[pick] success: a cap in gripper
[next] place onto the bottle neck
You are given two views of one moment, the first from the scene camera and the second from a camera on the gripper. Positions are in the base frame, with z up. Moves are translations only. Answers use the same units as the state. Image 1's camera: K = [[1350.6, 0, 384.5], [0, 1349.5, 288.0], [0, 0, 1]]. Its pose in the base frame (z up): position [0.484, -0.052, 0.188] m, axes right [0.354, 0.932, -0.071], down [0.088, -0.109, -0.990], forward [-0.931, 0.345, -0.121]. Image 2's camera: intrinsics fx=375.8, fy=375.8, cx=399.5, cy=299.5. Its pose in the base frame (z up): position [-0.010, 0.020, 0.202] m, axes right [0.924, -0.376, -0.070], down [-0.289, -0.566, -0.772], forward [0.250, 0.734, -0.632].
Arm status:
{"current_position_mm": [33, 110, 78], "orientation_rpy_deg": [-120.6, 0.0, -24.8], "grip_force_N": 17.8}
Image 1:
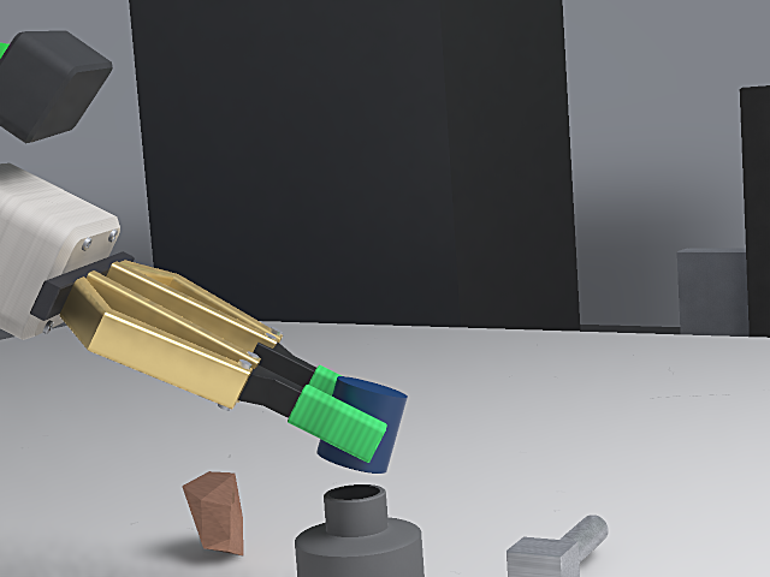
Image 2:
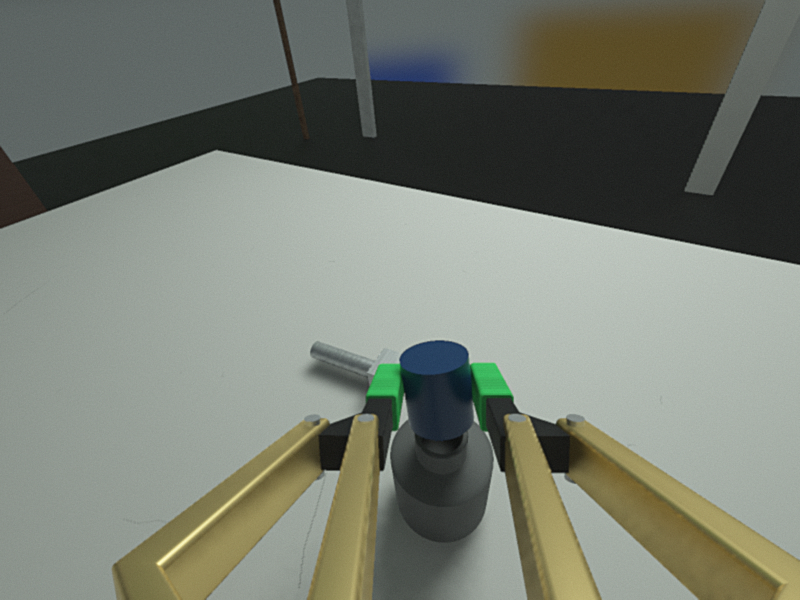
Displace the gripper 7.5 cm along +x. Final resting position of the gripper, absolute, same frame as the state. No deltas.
[108, 110, 78]
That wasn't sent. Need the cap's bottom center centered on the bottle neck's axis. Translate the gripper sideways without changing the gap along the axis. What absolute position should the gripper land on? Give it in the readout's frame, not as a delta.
[33, 110, 78]
